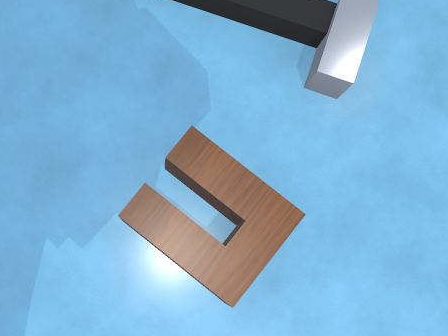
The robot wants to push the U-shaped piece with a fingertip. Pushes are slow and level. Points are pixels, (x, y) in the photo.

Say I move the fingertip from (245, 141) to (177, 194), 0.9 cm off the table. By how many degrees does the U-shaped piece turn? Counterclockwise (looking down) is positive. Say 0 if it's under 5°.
30
